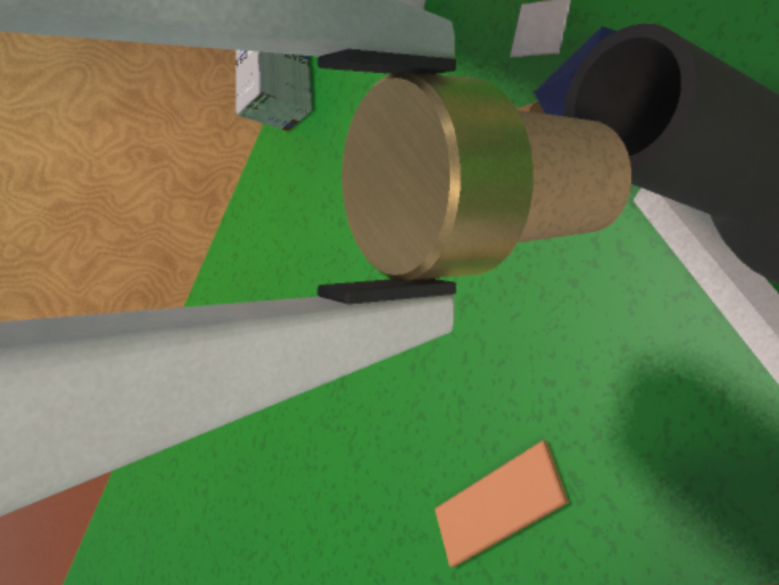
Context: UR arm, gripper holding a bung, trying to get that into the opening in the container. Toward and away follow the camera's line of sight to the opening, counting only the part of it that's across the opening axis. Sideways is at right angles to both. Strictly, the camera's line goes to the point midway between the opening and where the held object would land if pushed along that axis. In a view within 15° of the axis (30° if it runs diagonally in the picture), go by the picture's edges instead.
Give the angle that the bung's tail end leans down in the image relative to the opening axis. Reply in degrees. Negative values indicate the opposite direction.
14

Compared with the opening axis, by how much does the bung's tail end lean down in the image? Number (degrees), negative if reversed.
14

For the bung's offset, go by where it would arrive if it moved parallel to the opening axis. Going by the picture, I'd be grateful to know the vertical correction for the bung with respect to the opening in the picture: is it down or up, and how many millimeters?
Up, 15.8 mm

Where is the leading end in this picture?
[587, 176]

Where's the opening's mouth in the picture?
[624, 97]

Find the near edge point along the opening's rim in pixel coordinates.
[673, 115]

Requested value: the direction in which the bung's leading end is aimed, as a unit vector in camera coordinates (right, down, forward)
[0.84, 0.00, 0.54]

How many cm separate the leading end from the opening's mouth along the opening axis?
0.60 cm

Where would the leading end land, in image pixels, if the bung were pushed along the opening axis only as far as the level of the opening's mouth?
[607, 184]
